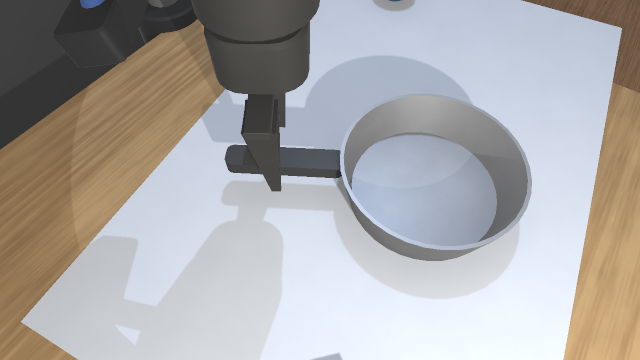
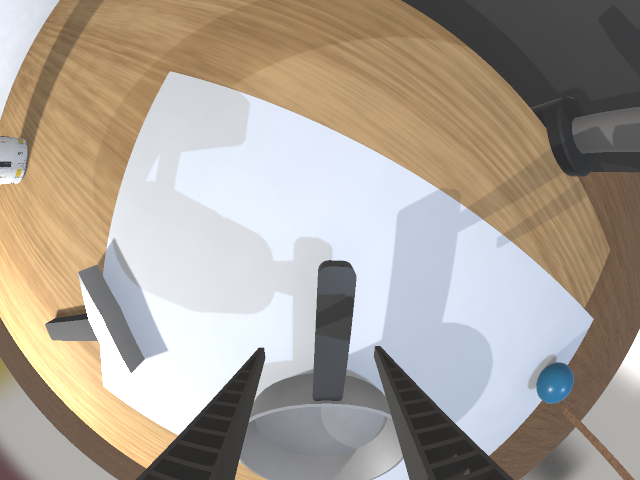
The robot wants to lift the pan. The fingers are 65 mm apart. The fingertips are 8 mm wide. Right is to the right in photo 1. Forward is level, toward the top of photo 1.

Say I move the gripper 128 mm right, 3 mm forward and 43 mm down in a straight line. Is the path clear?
No.
